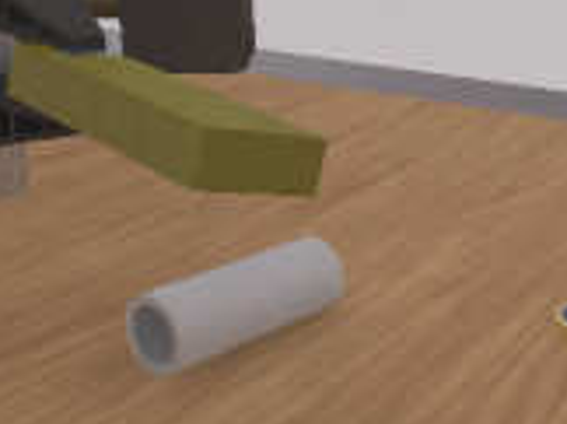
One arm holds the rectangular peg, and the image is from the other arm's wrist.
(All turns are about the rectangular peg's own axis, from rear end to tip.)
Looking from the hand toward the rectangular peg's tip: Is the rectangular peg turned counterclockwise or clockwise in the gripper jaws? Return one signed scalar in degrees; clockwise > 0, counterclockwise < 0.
-13.1

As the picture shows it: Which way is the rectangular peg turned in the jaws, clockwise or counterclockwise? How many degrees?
Clockwise, 13.1°

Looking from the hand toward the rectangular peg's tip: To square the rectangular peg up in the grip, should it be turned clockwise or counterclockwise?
Clockwise
